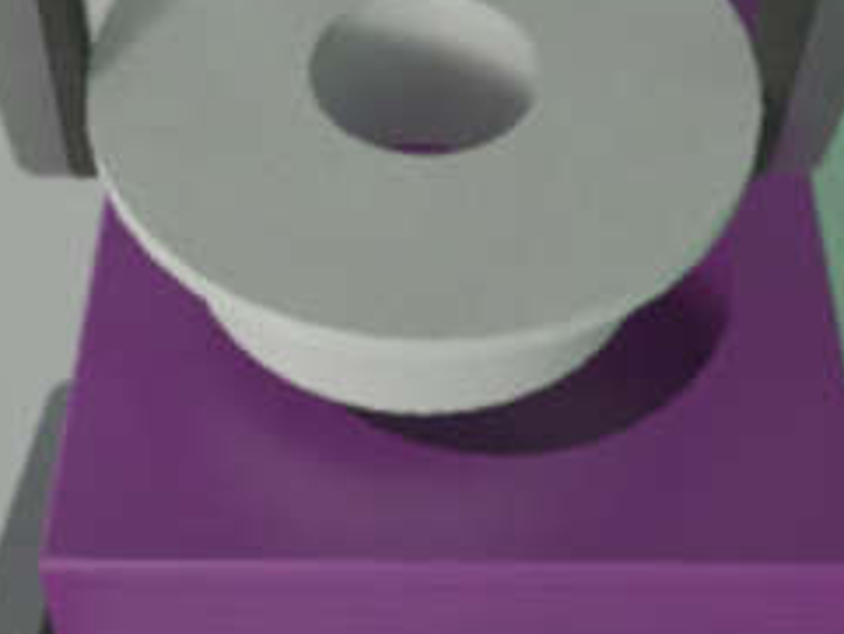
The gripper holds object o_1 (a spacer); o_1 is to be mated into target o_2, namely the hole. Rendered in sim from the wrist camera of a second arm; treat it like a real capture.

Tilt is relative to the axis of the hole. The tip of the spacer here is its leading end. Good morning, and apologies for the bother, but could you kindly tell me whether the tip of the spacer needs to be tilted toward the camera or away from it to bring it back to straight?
Toward

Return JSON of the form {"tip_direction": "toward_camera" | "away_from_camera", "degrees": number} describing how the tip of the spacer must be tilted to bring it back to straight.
{"tip_direction": "toward_camera", "degrees": 2}

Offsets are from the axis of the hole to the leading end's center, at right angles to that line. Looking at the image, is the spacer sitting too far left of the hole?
Yes

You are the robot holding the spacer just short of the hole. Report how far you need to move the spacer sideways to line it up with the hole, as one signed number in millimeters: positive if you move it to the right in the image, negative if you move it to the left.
+6.1 mm

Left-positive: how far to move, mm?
-6.1 mm

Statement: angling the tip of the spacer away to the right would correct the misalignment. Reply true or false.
true

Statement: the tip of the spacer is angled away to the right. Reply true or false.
false
